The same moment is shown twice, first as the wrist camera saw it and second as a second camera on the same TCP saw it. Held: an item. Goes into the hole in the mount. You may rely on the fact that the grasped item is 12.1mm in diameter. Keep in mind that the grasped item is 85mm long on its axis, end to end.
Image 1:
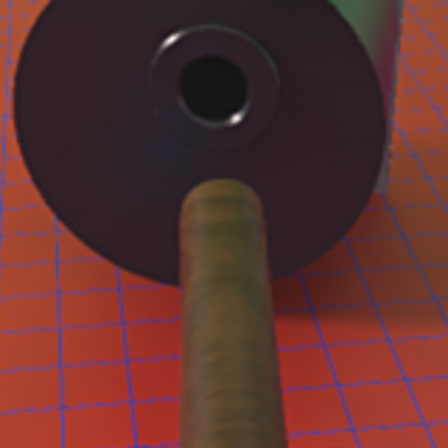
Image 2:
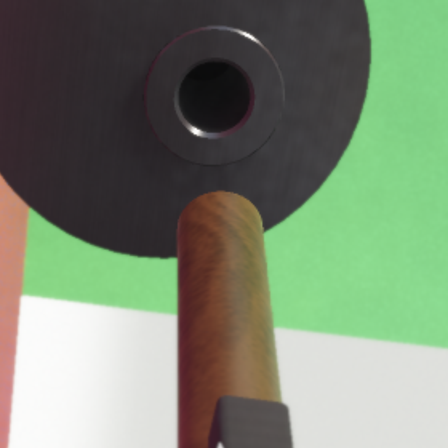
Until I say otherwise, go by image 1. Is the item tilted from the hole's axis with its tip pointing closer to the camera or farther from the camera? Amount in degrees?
farther, 3 degrees
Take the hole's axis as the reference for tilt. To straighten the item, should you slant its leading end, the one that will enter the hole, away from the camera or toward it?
toward
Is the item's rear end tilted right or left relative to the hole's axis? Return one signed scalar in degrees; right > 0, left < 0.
+10
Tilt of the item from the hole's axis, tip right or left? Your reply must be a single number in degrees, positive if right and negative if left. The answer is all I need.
-10
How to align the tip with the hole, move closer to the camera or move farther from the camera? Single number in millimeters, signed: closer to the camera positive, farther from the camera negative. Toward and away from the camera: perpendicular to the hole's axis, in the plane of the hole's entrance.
-3
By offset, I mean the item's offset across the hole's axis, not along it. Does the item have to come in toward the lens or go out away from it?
out
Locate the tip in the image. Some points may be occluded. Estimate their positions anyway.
[222, 215]
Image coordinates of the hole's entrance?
[213, 91]
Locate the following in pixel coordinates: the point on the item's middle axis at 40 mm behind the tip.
[230, 380]
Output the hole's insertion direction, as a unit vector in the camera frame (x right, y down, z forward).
[0.20, -0.57, 0.80]
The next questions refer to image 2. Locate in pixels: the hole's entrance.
[214, 98]
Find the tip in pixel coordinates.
[219, 229]
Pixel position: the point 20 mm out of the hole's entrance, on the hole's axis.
[221, 128]
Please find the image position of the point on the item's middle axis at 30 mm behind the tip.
[226, 352]
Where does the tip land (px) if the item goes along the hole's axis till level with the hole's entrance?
[205, 146]
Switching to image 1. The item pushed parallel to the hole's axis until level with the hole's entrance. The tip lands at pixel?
[261, 95]
